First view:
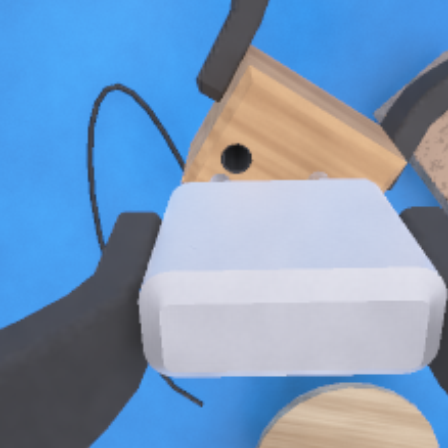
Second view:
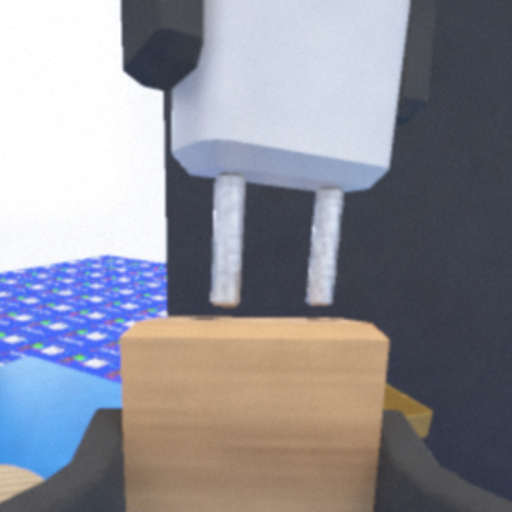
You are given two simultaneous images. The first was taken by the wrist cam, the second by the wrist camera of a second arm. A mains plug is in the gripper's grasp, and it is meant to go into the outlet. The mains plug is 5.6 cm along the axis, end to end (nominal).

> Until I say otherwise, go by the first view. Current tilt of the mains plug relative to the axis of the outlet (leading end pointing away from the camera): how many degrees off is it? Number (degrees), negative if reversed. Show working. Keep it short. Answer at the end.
If it were straight, the mains plug would be seen about 21° from end-on
It's seen about 18° from end-on
Its back end leans 21 - 18 = 3° nearer to the camera, so its leading end points further from the camera
Answer: 3

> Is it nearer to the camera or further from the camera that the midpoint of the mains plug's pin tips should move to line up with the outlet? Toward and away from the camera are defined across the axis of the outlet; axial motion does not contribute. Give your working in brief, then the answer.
The first view: leading end at (269, 182), outlet at (277, 182)
The second view: leading end at (274, 305), outlet at (262, 319)
Let g be the gap along the axis, d the offset away from the first view's camera, and s the offset to the right in the first view
s ≈ -1.6 mm
In the first view it looks -0.2 mm out along the axis: 0.36 g + 0.93 d + 0.02 s = -0.2
In the second view it looks 2.3 mm out along the axis: 1.0 g + 0.02 d - 0.02 s = 2.3
Solving: g = 2.3 mm, d = -1.1 mm
Answer: Further

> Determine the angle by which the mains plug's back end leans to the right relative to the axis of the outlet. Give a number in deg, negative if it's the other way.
1

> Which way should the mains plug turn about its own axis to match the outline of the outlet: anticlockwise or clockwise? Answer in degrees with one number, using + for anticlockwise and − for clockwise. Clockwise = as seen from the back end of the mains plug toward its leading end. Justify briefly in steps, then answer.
Across its leading end, its midline runs from (209, 183) to (328, 181)
Matched to the outlet, that would run from (217, 152) to (318, 211)
So it's rolled about 32° anticlockwise
Answer: -32
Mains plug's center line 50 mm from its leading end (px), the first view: (289, 312)
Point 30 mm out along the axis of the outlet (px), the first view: (287, 253)
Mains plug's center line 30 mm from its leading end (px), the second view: (289, 94)
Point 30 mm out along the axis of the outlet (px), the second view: (268, 115)
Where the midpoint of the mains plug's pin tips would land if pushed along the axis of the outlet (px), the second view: (274, 319)
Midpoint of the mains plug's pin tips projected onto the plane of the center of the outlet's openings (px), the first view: (268, 178)

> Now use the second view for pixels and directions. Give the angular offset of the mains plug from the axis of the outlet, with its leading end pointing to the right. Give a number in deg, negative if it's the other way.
-2
